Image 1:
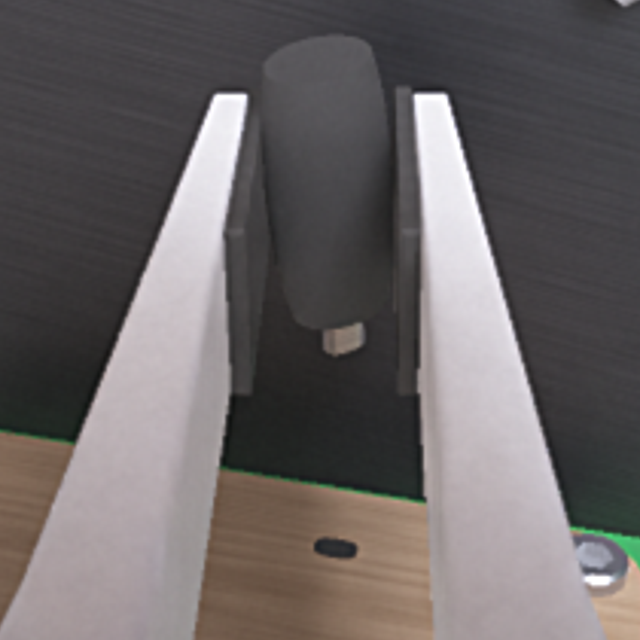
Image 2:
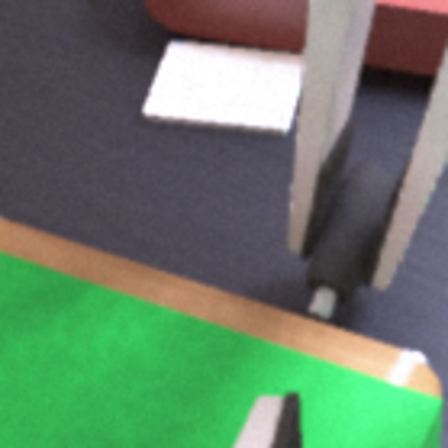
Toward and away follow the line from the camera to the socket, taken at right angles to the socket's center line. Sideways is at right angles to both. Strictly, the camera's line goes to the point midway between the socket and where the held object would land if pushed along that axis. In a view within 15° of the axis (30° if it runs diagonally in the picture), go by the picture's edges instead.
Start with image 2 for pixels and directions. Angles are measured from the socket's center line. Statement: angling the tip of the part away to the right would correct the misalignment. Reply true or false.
false
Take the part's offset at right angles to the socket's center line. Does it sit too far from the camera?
Yes.
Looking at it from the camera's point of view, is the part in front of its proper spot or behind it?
behind
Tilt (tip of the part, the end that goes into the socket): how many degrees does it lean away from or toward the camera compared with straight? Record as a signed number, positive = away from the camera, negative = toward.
9°
